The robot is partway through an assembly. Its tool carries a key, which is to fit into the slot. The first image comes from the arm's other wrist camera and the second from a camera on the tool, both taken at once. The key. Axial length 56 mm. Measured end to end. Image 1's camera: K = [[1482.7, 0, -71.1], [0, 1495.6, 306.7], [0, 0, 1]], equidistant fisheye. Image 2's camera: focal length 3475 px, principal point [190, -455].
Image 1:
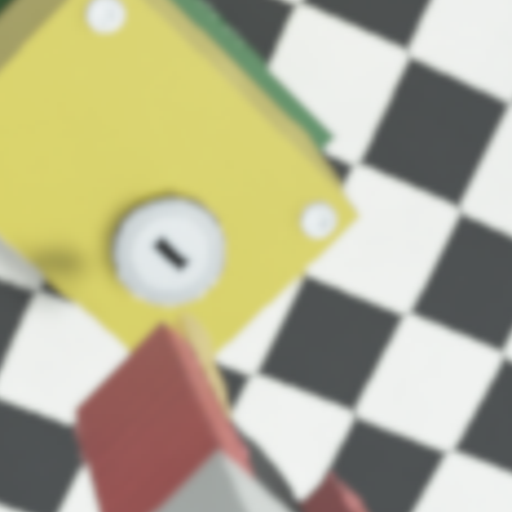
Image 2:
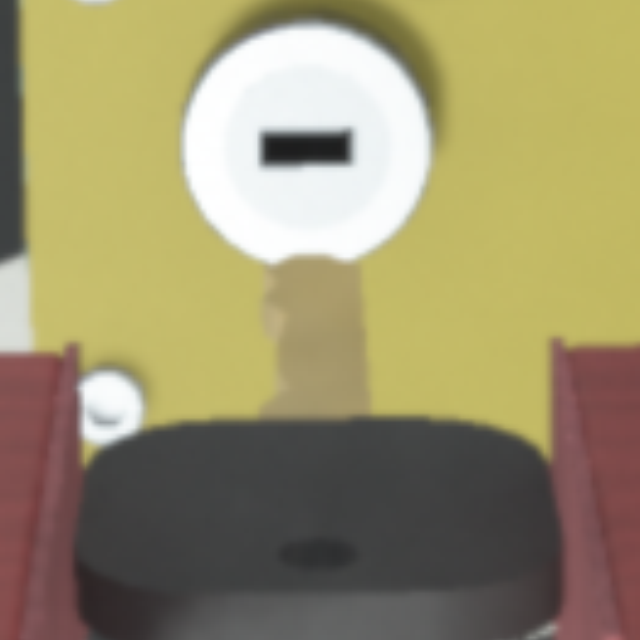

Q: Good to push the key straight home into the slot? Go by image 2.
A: Yes. It's lined up and straight, so push it straight in.
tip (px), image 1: [189, 323]
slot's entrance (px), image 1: [170, 253]
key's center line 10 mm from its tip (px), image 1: [197, 351]
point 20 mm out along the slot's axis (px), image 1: [183, 300]
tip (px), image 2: [310, 268]
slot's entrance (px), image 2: [306, 147]
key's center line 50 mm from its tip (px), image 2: [319, 578]
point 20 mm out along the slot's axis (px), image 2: [308, 229]
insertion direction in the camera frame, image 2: [0.03, -0.09, 1.00]
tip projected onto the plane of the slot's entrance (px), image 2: [307, 146]
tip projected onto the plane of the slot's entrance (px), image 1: [170, 254]
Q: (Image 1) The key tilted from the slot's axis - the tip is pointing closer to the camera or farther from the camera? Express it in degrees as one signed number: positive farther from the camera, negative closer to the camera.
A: 0
